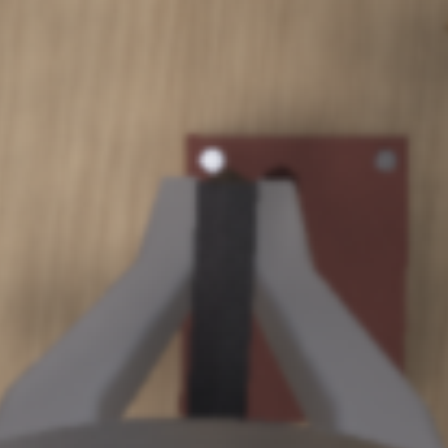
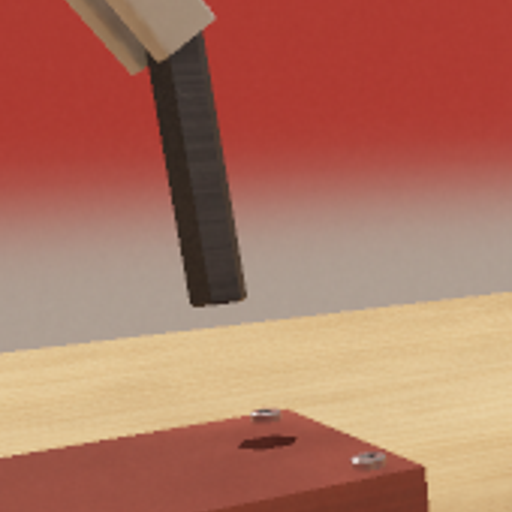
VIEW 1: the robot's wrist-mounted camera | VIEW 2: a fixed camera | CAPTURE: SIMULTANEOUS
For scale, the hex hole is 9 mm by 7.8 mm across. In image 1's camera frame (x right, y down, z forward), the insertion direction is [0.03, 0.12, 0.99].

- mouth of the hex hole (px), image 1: (280, 185)
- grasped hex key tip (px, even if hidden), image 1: (227, 188)
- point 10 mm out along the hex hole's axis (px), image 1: (286, 186)
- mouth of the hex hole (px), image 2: (267, 442)
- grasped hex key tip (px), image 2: (219, 303)
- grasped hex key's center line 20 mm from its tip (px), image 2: (195, 166)
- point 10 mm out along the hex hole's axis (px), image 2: (259, 374)
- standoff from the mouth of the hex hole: 18.9 mm
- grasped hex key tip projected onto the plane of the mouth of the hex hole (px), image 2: (234, 427)
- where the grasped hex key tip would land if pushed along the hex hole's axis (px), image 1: (219, 186)
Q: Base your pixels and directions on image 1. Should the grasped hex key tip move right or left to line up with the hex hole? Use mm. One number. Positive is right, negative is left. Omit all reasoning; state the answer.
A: 13.0
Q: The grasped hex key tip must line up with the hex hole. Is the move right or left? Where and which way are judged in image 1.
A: right
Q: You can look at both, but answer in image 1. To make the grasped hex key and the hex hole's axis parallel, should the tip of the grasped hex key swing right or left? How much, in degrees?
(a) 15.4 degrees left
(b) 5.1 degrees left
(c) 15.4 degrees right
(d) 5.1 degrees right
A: b
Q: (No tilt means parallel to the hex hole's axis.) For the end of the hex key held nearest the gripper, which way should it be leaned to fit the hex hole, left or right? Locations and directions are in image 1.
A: right
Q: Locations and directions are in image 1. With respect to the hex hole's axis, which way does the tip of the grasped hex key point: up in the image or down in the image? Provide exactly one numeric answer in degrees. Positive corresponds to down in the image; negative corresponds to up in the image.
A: -1.1
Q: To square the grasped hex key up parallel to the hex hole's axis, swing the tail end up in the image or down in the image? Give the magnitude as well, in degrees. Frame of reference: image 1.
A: 1.1 degrees up
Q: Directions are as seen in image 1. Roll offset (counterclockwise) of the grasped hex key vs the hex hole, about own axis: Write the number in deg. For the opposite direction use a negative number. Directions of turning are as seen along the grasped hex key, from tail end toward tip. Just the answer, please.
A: -1.3
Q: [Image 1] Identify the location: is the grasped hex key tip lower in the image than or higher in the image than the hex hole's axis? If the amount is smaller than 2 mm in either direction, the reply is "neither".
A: neither
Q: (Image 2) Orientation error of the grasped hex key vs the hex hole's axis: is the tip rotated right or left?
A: right
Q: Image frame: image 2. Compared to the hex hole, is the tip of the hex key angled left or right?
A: Right.
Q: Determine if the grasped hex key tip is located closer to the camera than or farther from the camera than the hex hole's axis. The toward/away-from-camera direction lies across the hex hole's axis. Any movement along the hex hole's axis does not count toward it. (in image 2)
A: farther
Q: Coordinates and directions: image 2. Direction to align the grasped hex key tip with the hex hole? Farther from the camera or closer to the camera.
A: closer
